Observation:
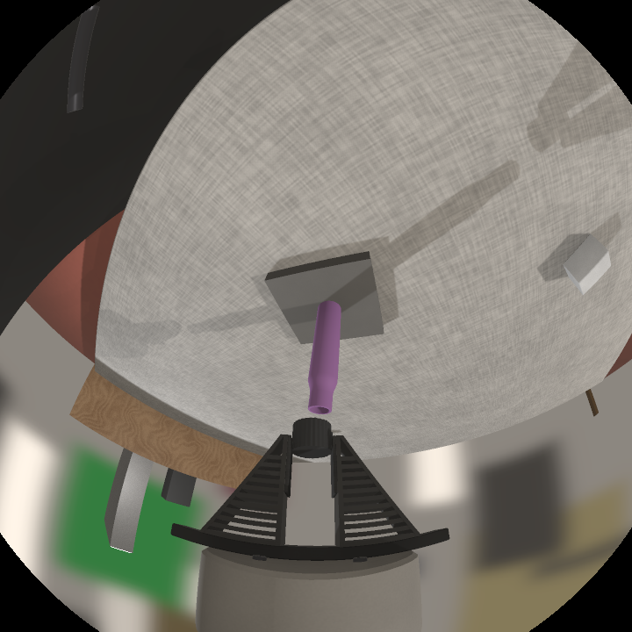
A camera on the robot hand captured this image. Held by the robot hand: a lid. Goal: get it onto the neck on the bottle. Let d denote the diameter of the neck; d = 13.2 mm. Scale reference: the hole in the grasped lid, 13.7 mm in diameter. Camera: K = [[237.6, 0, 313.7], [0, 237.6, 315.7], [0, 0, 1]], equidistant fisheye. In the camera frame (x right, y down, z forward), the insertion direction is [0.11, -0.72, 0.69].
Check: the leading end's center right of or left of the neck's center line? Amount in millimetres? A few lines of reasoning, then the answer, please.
Leading end at [312, 426], neck at [319, 410]
Gap along the axis ≈ 12.3 mm
Pushed straight on, it lands at [314, 404]
Its miss has a component of 5.7 px left
Scale that way ≈ 1.87 px/mm
Offset = 5.7 / 1.87 = 3.0 mm
Final answer: Left, 3.0 mm
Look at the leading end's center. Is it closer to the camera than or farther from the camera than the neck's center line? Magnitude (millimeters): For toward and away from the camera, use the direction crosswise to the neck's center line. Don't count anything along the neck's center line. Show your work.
Leading end at [312, 426], neck at [319, 410]
Gap along the axis ≈ 12.3 mm
Pushed straight on, it lands at [314, 404]
Its miss has a component of 5.9 px closer to the camera
Scale that way ≈ 0.67 px/mm
Offset = 5.9 / 0.67 = 8.8 mm
Final answer: Closer, 8.8 mm
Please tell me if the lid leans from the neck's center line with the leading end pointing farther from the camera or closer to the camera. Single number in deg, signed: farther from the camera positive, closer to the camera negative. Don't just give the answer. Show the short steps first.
If it were straight, the lid would be seen about 73° from end-on
It's seen about 64° from end-on
Its back end leans 73 - 64 = 9° closer to the camera, so its leading end points farther from the camera
Final answer: 9
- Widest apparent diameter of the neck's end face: 24 px
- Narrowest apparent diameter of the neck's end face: 8 px
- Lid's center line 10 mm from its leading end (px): [311, 444]
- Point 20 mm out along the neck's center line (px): [315, 444]
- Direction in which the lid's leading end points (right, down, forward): [0.01, -0.61, 0.79]
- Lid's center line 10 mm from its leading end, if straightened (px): [309, 444]
